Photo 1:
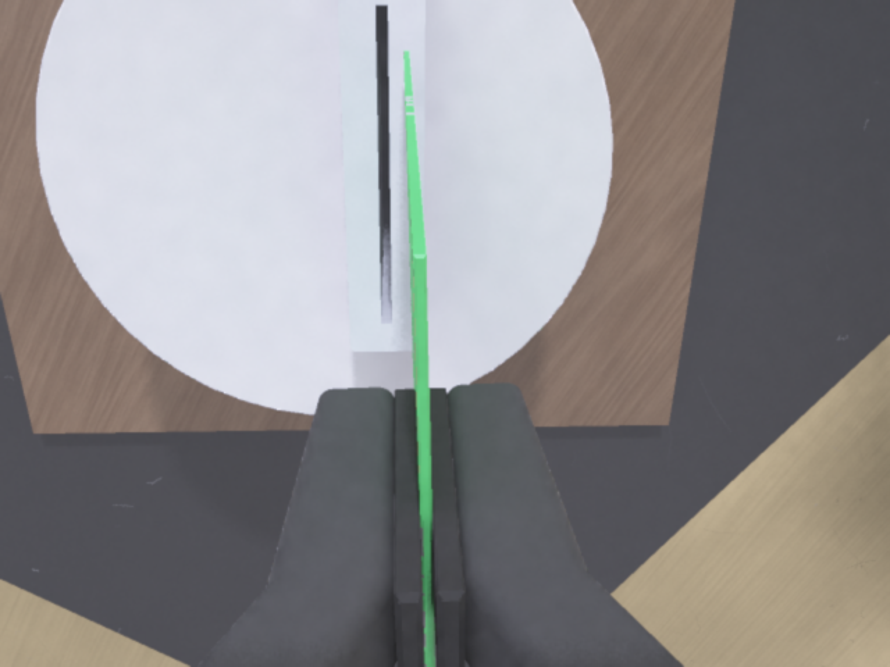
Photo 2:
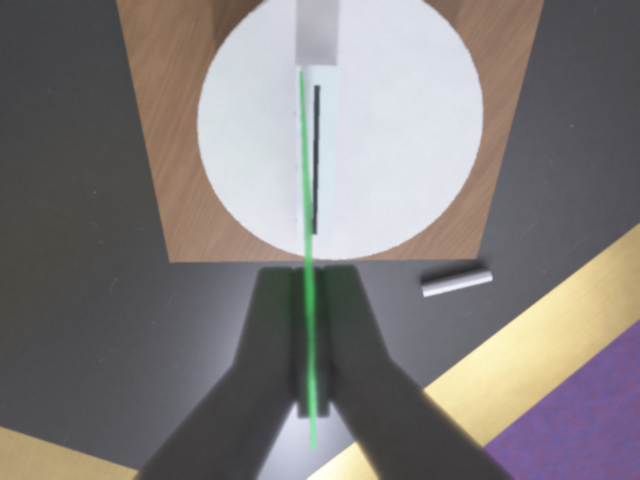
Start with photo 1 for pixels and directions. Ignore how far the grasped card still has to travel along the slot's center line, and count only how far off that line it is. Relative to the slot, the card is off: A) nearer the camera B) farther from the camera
B
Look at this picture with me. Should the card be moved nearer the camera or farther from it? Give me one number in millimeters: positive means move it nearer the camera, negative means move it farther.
+5 mm
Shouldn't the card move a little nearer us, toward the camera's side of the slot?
Yes
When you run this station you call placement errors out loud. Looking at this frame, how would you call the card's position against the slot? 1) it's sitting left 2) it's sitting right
2
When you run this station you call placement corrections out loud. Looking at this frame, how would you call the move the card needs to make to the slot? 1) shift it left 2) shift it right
1
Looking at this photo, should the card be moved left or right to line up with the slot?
It should be moved left.
